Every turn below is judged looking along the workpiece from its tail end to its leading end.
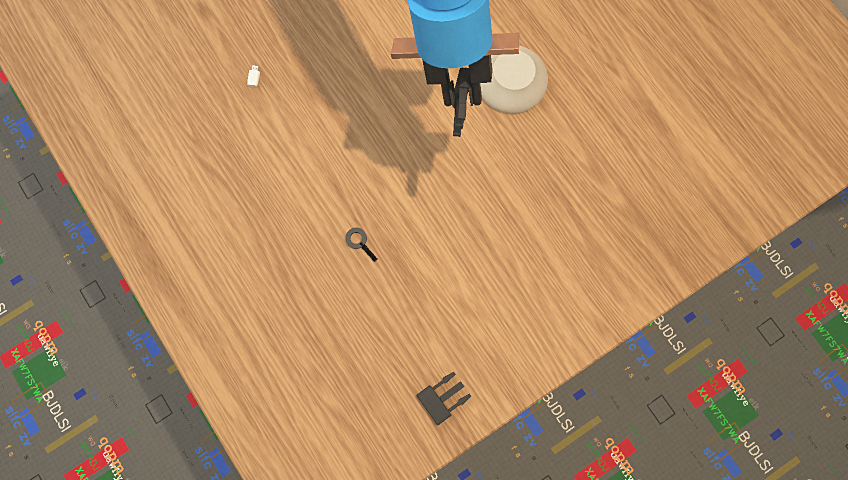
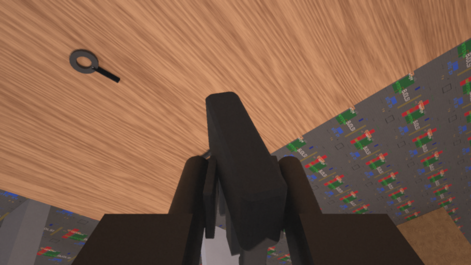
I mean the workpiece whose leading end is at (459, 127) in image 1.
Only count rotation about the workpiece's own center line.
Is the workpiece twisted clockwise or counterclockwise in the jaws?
counterclockwise
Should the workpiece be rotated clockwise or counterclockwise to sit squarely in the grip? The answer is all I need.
clockwise
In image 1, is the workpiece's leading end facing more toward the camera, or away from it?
toward
